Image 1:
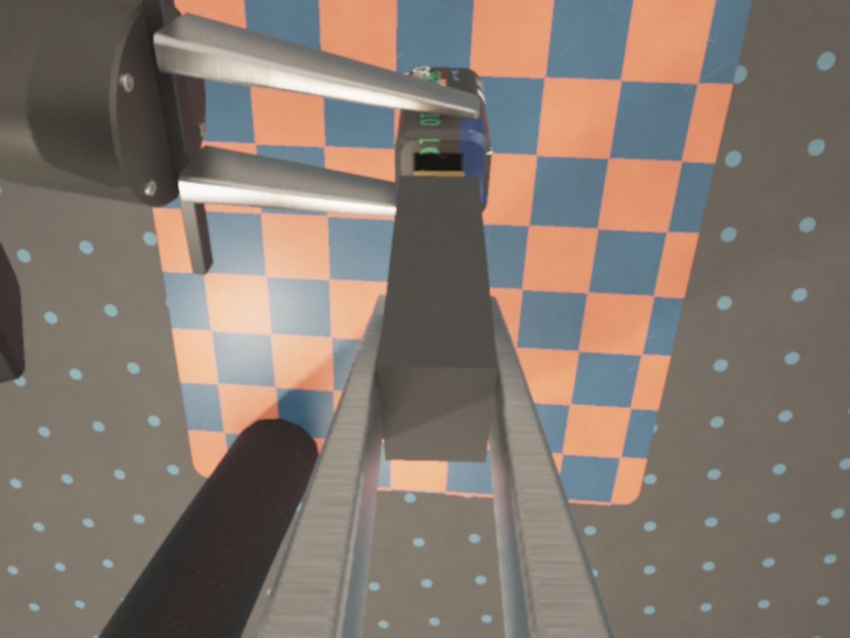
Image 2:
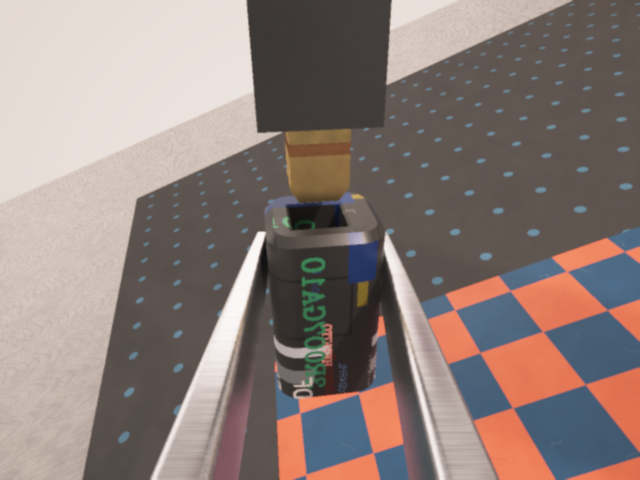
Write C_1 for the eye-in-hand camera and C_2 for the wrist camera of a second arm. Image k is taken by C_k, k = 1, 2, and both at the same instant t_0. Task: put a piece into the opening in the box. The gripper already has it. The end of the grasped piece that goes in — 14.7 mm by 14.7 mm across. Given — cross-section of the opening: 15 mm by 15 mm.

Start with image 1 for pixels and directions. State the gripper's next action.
It's lined up and straight, so slide it straight in.
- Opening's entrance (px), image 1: [438, 176]
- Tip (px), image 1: [438, 186]
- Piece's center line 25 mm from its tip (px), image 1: [438, 232]
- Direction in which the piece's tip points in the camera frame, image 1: [0.02, -0.67, 0.74]
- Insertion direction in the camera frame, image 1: [0.02, -0.67, 0.74]
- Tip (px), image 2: [316, 194]
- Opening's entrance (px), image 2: [317, 214]
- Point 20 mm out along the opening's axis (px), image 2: [316, 143]
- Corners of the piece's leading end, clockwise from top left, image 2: [296, 187], [332, 185], [339, 200], [299, 203]
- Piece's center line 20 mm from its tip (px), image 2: [315, 118]
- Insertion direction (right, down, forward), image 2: [0.01, 0.87, 0.49]
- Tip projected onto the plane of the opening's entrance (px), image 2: [317, 214]
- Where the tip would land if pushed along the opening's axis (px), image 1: [438, 176]
